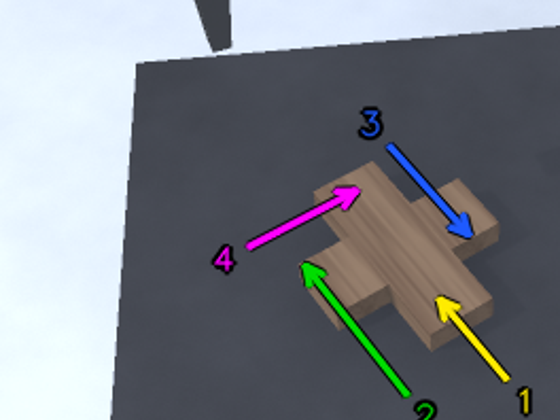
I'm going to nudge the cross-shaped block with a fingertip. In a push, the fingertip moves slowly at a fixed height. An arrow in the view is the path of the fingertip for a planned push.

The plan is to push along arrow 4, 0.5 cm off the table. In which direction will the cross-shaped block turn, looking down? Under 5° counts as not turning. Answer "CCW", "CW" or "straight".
CW
